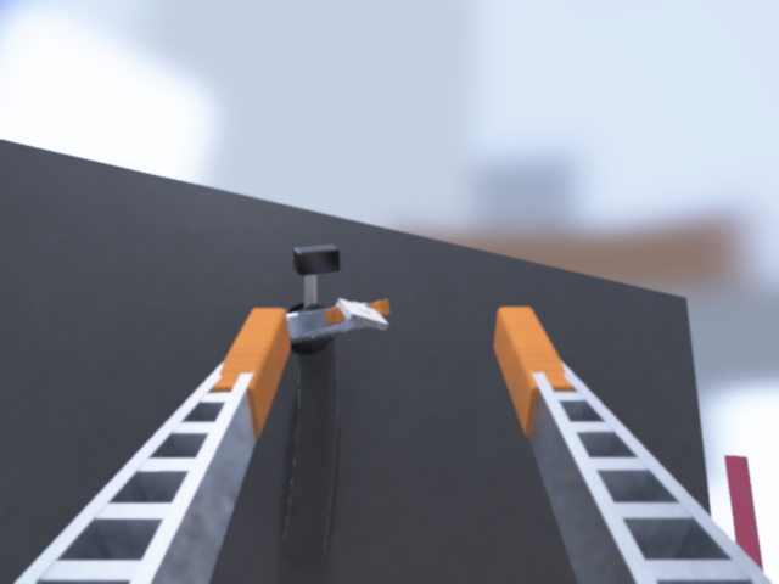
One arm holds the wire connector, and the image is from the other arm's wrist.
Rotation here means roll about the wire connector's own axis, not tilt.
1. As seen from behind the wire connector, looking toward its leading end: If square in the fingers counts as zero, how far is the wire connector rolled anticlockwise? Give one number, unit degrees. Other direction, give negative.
26

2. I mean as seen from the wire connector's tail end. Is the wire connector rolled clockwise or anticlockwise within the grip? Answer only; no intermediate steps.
Anticlockwise
